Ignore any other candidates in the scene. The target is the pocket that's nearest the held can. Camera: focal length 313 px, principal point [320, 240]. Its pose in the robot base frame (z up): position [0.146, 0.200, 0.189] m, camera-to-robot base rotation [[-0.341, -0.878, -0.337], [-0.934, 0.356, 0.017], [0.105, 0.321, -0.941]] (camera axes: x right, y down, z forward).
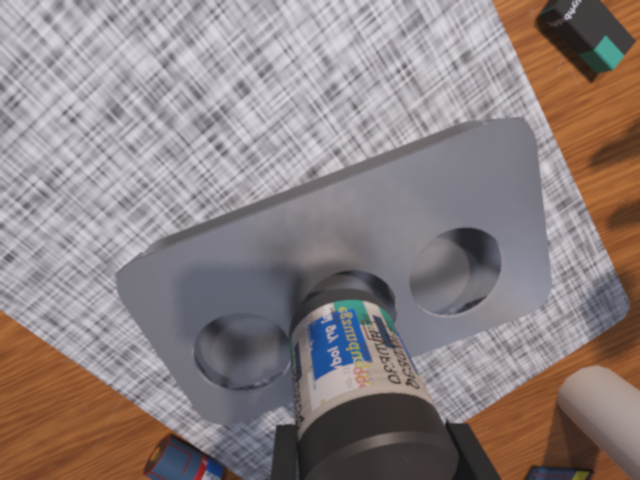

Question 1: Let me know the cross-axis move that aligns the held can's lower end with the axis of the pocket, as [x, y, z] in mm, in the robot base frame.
[-2.5, -7.5, 0.0]
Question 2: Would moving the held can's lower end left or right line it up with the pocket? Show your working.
Leading end at [339, 327], pocket at [349, 315]
Gap along the axis ≈ 10.7 mm
Pushed straight in, it lands at [336, 316]
Its miss has a component of 13.1 px left
Scale that way ≈ 1.72 px/mm
Offset = 13.1 / 1.72 = 7.6 mm
So: right
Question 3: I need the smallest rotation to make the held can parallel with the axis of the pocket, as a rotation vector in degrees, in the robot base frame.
[1, 9, 0]
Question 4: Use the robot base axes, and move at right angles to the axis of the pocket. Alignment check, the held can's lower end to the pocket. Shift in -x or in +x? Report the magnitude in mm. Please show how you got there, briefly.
Move right ≈ 7.6 mm, along [-0.06, -1.00, 0.00]
Move away from the camera ≈ 2.0 mm, along [-1.00, 0.06, 0.00]
x: 7.6 × -0.06 + 2.0 × -1.0 = -2.5 mm
So: 2.5 mm -x
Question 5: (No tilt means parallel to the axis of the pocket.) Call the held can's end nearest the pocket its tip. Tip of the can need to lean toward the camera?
No
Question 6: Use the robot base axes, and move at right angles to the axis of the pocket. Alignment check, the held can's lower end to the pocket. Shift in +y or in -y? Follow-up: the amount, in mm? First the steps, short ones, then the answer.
Move right ≈ 7.6 mm, along [-0.06, -1.00, 0.00]
Move away from the camera ≈ 2.0 mm, along [-1.00, 0.06, 0.00]
y: 7.6 × -1.0 + 2.0 × 0.06 = -7.5 mm
So: 7.5 mm -y
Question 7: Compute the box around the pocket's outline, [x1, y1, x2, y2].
[300, 270, 396, 355]
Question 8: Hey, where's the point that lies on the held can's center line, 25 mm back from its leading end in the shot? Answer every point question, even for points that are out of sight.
[349, 364]
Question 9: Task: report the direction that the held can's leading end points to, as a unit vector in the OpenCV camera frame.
[-0.14, -0.47, 0.87]
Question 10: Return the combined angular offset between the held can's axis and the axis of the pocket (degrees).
10
